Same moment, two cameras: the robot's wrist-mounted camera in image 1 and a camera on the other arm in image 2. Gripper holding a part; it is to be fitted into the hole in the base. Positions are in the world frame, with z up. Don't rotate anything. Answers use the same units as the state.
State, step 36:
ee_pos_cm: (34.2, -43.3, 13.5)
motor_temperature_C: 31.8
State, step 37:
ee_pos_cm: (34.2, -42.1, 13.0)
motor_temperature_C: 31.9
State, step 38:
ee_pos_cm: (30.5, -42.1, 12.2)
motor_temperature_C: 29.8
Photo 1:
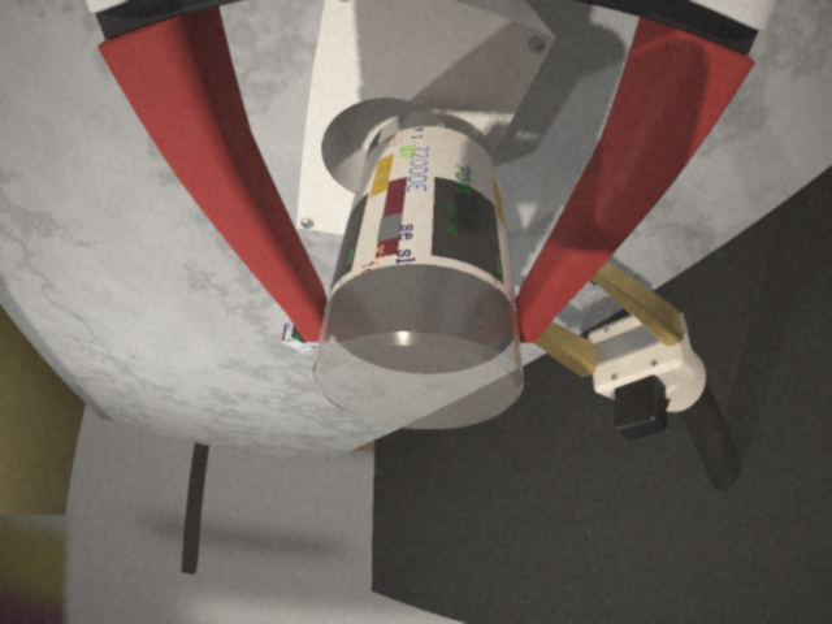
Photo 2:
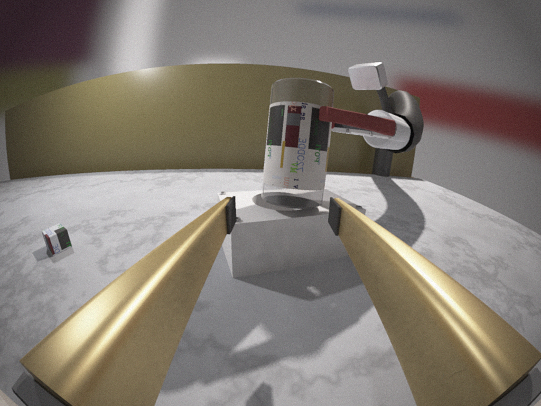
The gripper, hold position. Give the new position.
(30.5, -42.1, 12.2)
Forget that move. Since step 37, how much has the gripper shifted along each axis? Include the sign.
(-3.7, 0.0, -0.8)
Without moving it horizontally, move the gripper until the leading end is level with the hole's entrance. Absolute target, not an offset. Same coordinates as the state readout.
(30.5, -42.1, 11.7)
